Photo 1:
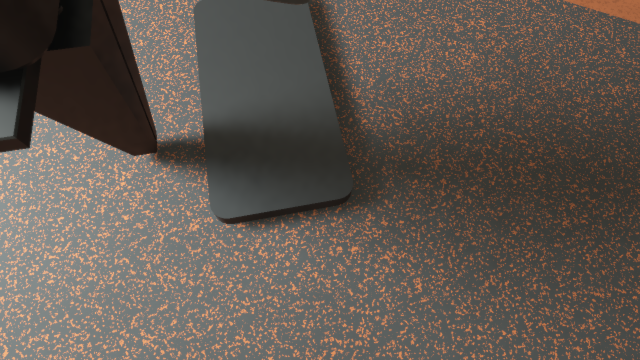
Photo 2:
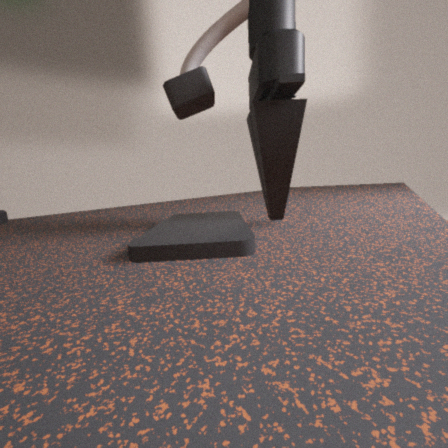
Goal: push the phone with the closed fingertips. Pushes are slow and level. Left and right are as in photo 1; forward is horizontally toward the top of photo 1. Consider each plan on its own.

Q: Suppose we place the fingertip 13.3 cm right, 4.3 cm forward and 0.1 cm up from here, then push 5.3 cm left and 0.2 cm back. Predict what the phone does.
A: It slides along with almost no turn.

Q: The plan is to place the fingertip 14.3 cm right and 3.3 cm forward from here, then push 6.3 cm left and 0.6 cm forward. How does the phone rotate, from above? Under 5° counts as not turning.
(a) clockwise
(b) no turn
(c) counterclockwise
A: b

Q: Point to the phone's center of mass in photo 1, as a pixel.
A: (265, 91)
